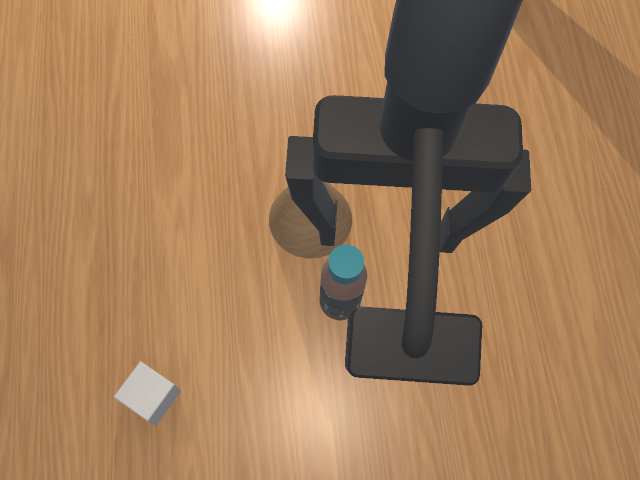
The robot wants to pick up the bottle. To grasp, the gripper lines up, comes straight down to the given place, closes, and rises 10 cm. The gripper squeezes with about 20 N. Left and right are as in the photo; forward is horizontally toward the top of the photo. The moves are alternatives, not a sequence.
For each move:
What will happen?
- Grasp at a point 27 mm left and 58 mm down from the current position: It's held firmly, and lifts cleanly.
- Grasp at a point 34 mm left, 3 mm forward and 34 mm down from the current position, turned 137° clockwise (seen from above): The fingers miss it, and close on air.
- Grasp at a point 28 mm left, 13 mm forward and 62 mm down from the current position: It slips out as the fingers close.
